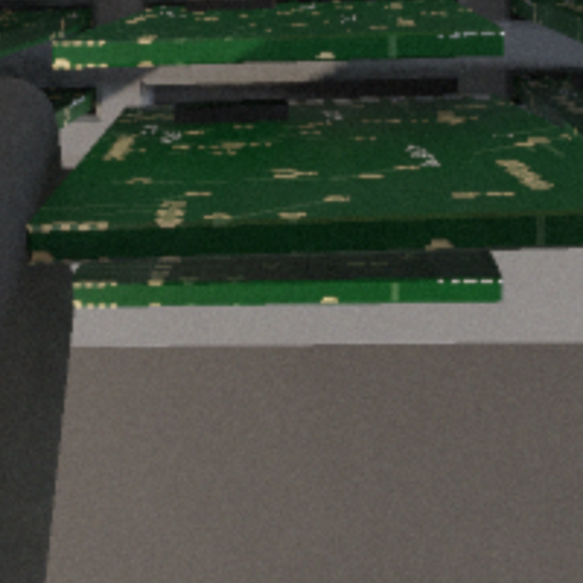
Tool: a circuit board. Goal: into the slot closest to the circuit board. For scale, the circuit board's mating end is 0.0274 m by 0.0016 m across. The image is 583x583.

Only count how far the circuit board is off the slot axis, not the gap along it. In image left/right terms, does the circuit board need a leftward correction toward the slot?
Yes

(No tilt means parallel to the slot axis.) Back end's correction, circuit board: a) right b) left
b

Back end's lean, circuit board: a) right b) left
a

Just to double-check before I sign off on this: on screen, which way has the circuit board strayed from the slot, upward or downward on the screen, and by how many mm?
Upward, 1.6 mm

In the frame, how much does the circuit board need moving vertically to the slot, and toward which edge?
1.6 mm, toward the bottom edge
